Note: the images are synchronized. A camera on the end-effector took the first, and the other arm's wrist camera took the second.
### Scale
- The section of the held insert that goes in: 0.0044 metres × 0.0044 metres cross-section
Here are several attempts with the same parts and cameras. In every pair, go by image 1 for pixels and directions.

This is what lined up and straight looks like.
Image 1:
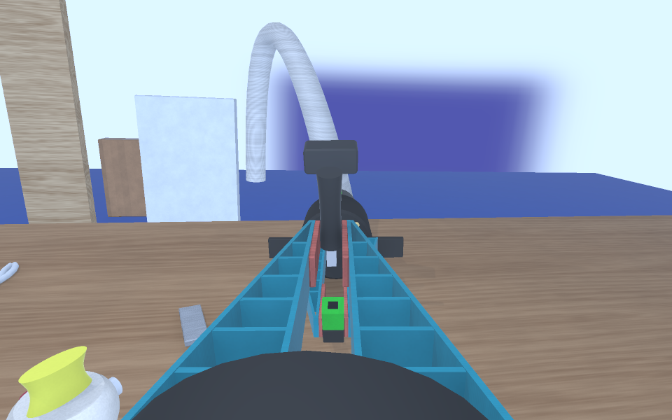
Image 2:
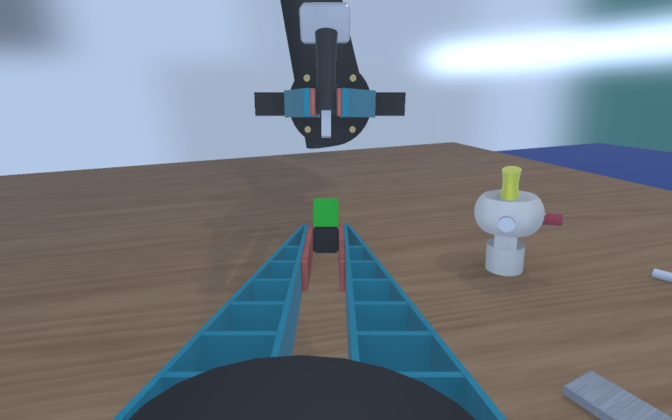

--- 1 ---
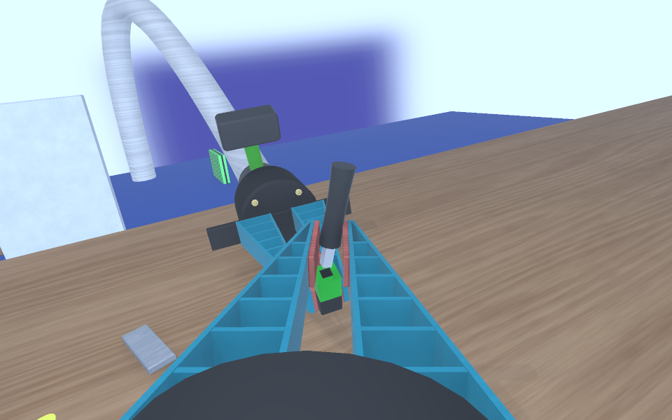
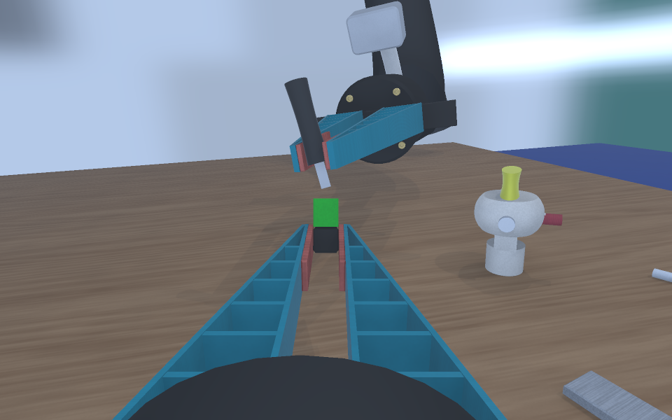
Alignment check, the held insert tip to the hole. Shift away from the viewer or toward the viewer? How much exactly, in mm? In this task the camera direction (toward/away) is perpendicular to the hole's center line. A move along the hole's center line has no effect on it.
0.0 mm
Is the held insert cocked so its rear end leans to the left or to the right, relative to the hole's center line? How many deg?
13 degrees right
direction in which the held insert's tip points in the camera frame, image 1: [-0.17, 0.90, 0.41]
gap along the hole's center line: 5.4 mm

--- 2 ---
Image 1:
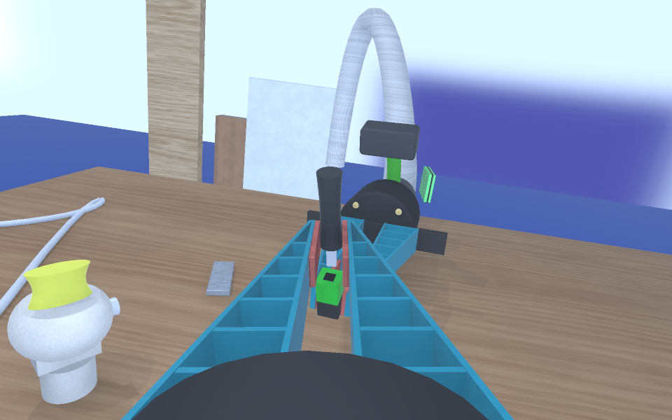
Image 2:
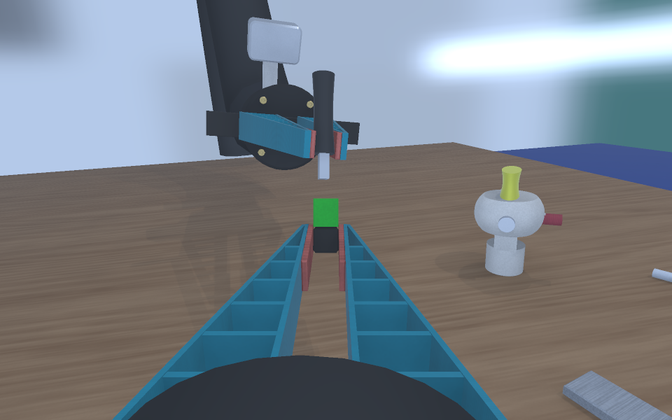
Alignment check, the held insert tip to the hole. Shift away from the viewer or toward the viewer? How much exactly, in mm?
0.5 mm away
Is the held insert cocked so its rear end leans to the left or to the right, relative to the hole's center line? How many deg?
0 degrees
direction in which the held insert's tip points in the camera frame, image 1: [0.01, 0.82, 0.57]
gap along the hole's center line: 9.2 mm

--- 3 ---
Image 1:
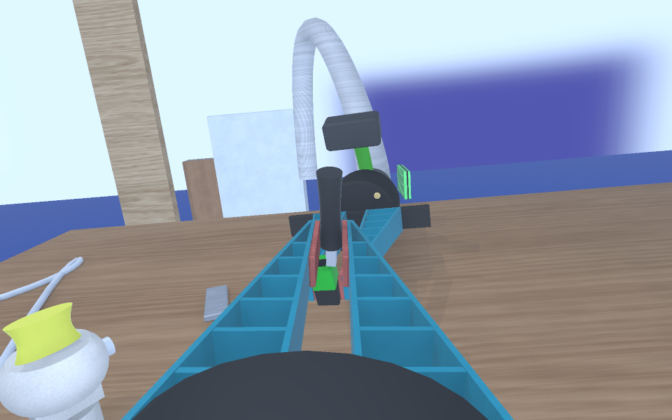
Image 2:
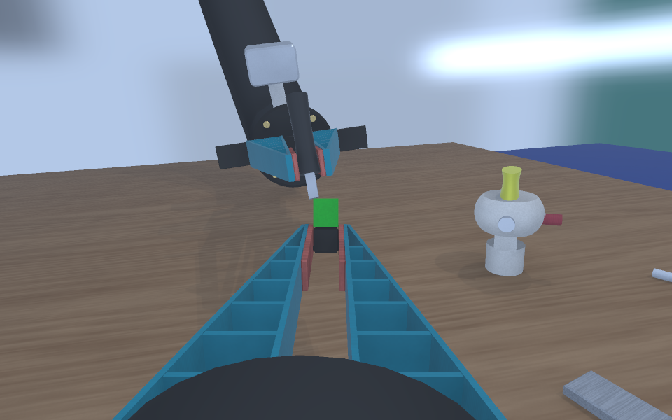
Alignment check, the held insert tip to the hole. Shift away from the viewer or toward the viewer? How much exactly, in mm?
3.1 mm away
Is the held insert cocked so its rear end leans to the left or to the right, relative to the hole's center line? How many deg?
9 degrees right
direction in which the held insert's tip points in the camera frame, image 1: [0.01, 0.82, 0.57]
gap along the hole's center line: 0.5 mm
